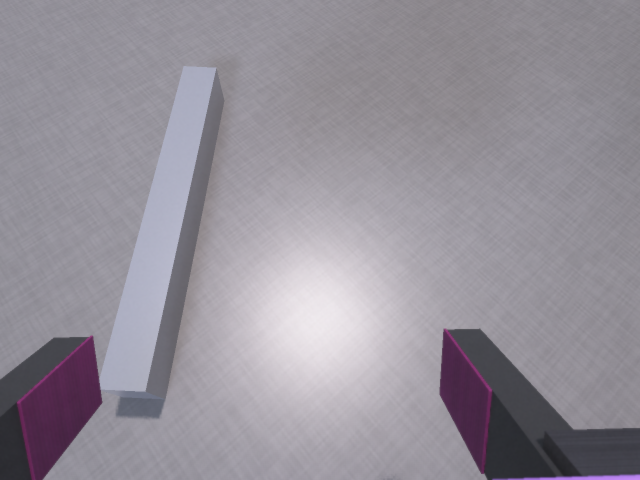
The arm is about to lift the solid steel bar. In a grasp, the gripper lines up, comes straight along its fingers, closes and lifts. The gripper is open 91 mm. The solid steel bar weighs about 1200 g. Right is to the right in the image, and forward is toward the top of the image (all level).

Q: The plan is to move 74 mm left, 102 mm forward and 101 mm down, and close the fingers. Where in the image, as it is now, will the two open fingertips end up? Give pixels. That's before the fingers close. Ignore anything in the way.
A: (89, 218) and (246, 216)

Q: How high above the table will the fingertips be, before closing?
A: 25 mm

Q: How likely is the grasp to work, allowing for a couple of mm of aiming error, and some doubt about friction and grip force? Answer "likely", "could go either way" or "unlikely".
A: could go either way

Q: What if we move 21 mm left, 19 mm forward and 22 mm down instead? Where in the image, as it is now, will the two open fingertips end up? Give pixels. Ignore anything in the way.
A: (76, 320) and (352, 314)

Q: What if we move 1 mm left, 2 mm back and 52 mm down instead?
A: (157, 400) and (401, 393)

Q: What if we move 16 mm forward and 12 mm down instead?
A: (128, 321) and (423, 315)

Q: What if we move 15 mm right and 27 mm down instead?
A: (181, 384) and (463, 377)
